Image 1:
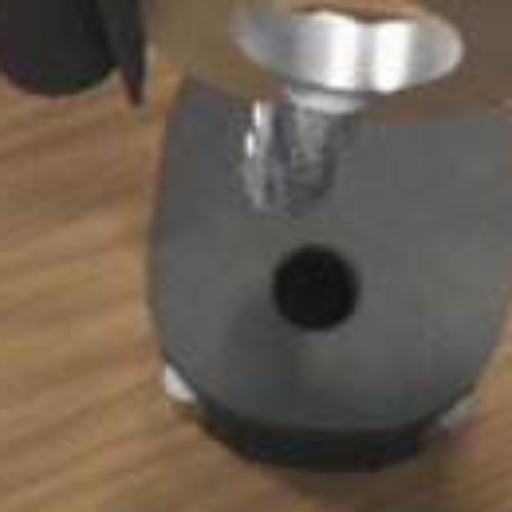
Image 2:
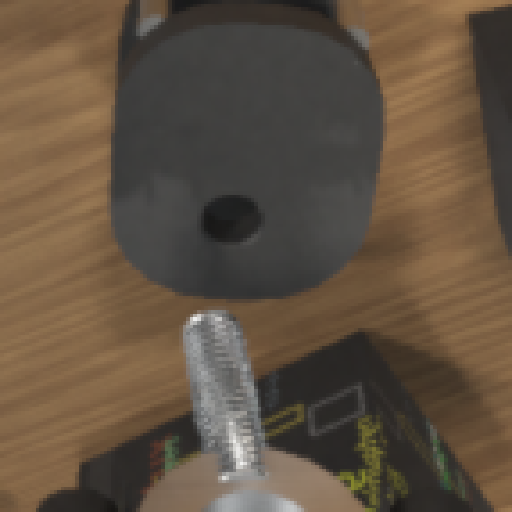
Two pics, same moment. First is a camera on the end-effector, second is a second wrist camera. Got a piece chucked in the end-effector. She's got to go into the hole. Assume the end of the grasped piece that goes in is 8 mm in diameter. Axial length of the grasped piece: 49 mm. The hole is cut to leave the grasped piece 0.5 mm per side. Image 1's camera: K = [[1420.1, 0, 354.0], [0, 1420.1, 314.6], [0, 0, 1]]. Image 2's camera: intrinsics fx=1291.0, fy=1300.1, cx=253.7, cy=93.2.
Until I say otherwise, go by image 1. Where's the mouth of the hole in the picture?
(316, 288)

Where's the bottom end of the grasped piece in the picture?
(286, 176)

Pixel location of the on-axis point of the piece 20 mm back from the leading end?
(317, 93)

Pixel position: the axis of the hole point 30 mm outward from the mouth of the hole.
(327, 182)

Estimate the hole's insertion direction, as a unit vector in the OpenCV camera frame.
[-0.06, 0.29, 0.96]

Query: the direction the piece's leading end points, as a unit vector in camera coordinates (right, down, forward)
[-0.16, 0.22, 0.96]

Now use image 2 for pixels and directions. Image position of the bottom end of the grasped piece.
(212, 330)

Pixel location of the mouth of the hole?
(231, 221)

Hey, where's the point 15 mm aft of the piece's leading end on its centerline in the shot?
(228, 418)

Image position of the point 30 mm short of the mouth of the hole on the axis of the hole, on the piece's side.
(240, 361)

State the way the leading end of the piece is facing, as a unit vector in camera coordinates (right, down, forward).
[-0.16, -0.57, 0.81]

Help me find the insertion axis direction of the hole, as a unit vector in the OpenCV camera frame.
[-0.05, -0.52, 0.85]

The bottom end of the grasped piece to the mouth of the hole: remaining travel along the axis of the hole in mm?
26.1 mm

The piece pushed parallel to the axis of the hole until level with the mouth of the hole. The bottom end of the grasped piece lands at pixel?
(208, 211)

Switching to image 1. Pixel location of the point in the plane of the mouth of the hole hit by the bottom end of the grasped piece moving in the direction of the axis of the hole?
(283, 269)

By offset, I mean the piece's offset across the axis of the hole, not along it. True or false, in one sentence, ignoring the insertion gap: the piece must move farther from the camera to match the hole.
False, it must not move farther from the camera.

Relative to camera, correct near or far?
Near

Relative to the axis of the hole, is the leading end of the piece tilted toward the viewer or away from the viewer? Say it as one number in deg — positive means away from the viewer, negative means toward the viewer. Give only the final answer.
4

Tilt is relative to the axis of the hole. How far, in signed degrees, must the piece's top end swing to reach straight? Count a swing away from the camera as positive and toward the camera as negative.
+4°

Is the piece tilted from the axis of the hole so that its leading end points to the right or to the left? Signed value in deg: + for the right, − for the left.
-6

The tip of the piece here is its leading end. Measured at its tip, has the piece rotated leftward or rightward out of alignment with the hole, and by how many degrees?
Leftward, 6°

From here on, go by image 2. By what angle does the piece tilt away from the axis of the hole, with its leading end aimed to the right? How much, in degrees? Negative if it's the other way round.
-6

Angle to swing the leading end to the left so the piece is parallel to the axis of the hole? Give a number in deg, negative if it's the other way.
-6
